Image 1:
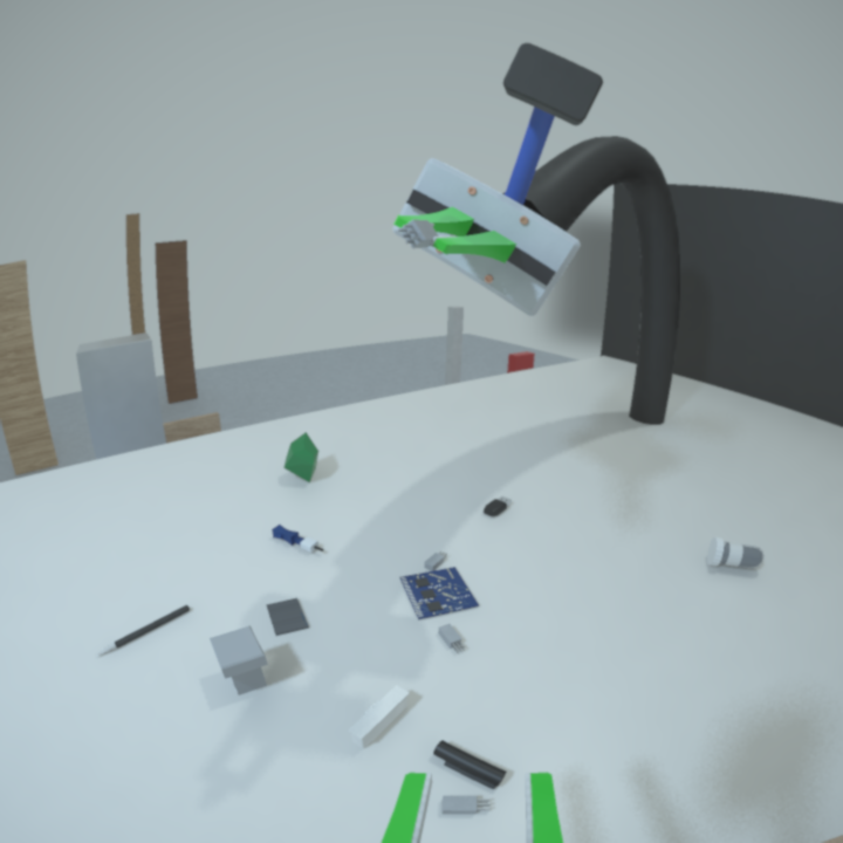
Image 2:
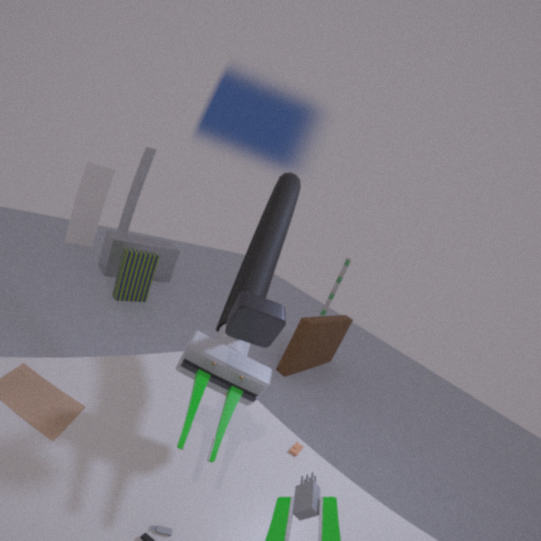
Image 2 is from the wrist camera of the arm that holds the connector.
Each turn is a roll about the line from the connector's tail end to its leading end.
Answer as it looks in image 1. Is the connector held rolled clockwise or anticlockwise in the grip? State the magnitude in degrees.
27.6 deg clockwise
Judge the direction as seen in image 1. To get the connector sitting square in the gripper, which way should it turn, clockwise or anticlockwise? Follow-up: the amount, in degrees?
27.6 deg anticlockwise
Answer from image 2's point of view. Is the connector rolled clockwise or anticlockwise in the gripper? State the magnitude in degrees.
27.6 deg anticlockwise
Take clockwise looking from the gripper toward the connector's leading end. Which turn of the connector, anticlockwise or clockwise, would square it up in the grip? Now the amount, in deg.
27.6 deg clockwise
